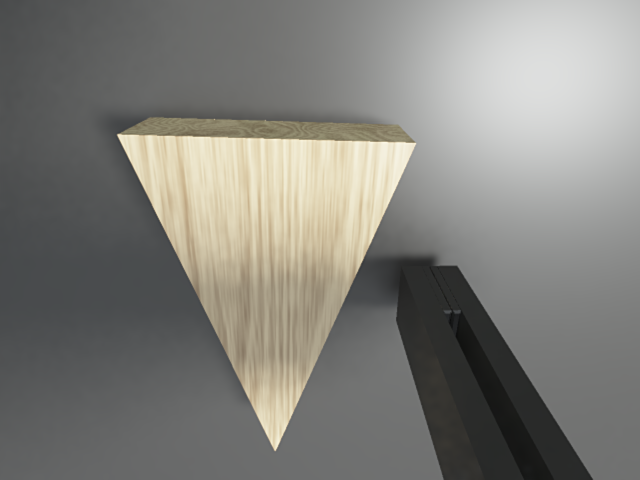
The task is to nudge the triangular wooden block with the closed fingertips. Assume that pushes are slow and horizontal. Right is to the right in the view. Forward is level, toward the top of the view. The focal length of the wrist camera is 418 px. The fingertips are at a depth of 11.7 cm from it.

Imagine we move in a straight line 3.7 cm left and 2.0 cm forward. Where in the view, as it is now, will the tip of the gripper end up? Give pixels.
(290, 230)

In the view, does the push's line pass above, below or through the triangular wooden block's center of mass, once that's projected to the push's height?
Above it

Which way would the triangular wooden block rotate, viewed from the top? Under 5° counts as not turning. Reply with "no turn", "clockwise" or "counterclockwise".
counterclockwise

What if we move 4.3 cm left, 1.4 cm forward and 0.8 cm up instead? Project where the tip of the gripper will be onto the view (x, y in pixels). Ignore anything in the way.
(263, 266)
